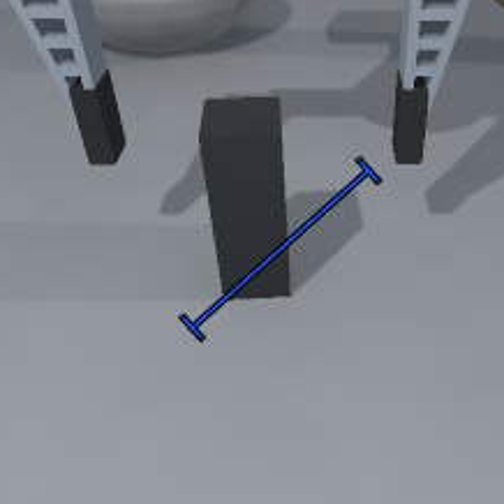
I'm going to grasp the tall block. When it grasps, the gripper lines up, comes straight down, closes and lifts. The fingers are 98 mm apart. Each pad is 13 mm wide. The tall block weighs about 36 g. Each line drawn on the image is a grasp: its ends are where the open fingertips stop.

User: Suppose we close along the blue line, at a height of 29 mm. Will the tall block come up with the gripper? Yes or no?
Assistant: No
